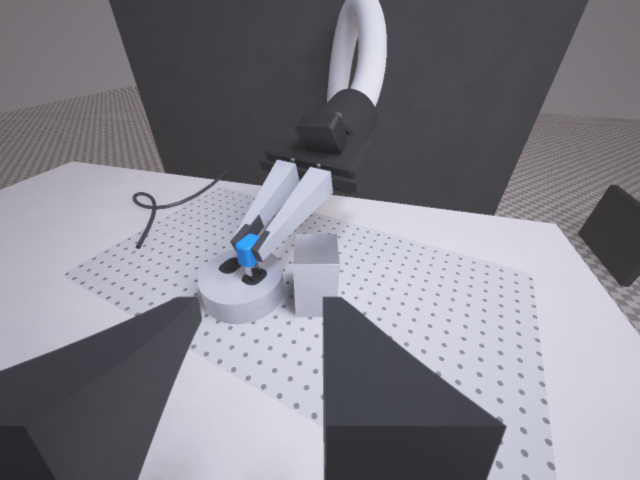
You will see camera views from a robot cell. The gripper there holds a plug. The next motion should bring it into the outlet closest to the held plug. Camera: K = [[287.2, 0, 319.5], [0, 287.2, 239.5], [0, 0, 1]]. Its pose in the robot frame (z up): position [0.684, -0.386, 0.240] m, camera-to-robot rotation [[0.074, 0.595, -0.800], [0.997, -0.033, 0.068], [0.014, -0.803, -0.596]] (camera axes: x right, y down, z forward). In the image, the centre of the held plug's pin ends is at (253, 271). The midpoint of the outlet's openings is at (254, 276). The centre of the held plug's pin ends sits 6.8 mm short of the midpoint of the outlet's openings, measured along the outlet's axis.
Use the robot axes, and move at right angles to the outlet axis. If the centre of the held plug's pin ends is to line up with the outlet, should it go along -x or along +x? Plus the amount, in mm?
0.3 mm -x
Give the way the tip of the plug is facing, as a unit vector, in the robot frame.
[0.00, 0.00, -1.00]
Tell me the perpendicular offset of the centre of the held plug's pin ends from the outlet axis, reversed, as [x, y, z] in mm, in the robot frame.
[-0.3, 0.2, 0.0]
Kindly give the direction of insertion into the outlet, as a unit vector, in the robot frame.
[0.00, 0.00, -1.00]
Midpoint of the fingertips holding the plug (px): (245, 252)
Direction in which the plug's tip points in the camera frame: [-0.01, 0.80, 0.60]
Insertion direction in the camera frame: [-0.01, 0.80, 0.60]
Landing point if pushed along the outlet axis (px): (254, 276)
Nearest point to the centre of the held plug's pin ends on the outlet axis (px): (253, 271)
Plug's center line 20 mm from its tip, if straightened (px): (250, 256)
